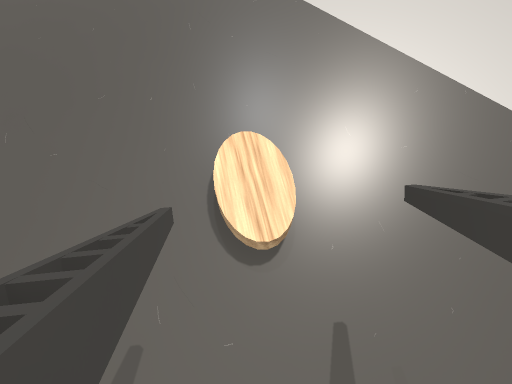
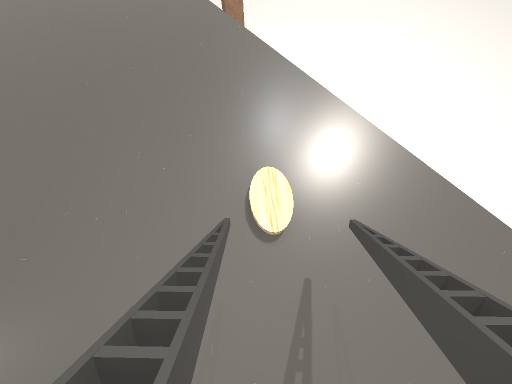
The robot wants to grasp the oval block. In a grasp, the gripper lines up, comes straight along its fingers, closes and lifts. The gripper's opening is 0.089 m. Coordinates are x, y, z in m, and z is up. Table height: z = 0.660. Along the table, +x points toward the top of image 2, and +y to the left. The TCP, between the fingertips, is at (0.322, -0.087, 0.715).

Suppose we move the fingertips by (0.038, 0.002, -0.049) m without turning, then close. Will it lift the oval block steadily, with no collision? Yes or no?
Yes
